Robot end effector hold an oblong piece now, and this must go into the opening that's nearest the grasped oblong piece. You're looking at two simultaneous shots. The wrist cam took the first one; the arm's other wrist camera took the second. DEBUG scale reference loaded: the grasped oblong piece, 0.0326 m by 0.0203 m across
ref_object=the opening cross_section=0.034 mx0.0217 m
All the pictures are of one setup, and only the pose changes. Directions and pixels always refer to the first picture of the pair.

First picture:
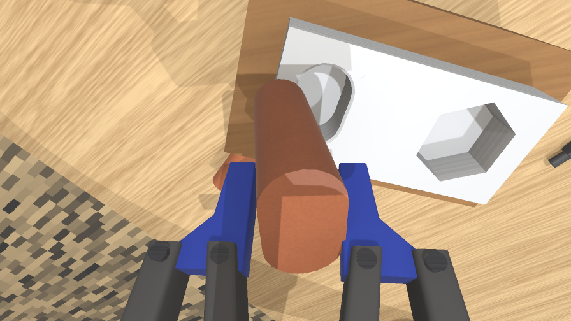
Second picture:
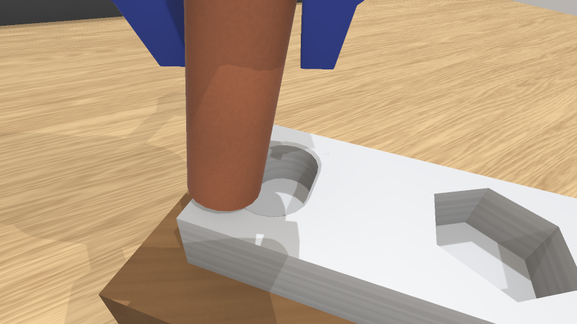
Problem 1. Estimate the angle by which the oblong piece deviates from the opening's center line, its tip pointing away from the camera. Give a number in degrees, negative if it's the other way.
1

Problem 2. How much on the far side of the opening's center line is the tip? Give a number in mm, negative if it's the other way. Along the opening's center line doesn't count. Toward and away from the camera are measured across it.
3

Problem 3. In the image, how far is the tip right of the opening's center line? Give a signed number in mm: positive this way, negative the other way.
-15
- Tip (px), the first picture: x=280, y=119
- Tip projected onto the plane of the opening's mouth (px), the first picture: x=281, y=116
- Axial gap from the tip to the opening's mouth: 3 mm

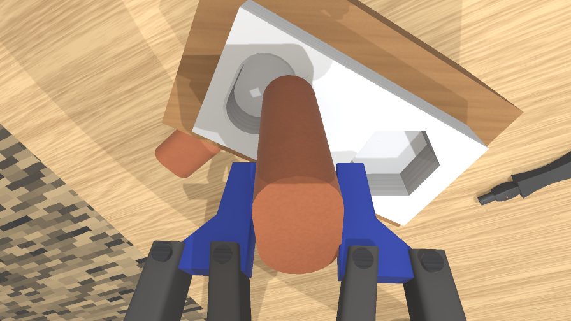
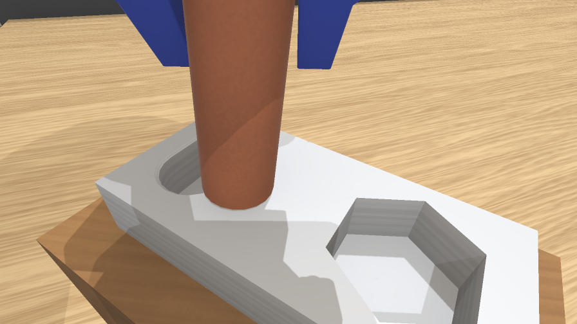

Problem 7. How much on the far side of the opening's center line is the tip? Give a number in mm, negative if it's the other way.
4

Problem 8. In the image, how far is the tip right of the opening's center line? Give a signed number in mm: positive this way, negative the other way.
13
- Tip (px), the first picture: x=289, y=116
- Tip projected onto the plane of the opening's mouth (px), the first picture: x=290, y=114
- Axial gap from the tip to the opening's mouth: 2 mm
